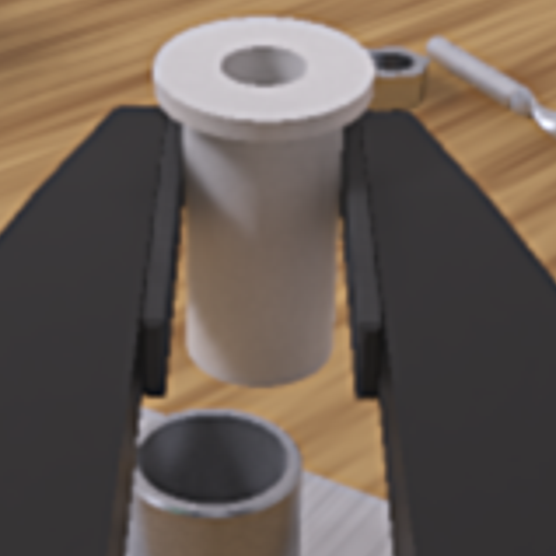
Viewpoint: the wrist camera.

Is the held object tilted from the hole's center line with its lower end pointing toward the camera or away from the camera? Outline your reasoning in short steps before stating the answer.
If it were straight, the held object would be seen about 57° from end-on
It's seen about 52° from end-on
Its tail end leans 57 - 52 = 5° toward the camera, so its lower end points away from the camera
Answer: away

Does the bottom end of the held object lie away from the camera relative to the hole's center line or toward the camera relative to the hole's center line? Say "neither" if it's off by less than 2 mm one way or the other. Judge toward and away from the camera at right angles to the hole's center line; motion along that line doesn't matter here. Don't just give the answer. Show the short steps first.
Lower end at [260, 341], hole at [212, 458]
Gap along the axis ≈ 13.0 mm
Pushed straight in, it lands at [258, 449]
Its miss has a component of 8.9 px away from the camera
Scale that way ≈ 6.09 px/mm
Offset = 8.9 / 6.09 = 1.5 mm
Answer: neither

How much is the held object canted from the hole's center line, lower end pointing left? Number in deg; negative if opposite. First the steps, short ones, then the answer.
Lower end at [260, 341]
20 mm back along its center line: [262, 163]
If it were straight, that would be at [263, 155]
The difference has a component of 1.3 px left
At about 11.29 px/mm, that's 1.3 / 11.29 = 0.1 mm
Its tail end leans asin(0.1 / 20) = 0° that way
Answer: 0
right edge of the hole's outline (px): [288, 458]
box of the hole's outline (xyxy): [136, 414, 288, 505]
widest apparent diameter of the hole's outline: 152 px
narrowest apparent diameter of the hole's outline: 91 px
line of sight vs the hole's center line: 52 degrees
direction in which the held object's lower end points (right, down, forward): [-0.02, 0.93, 0.36]
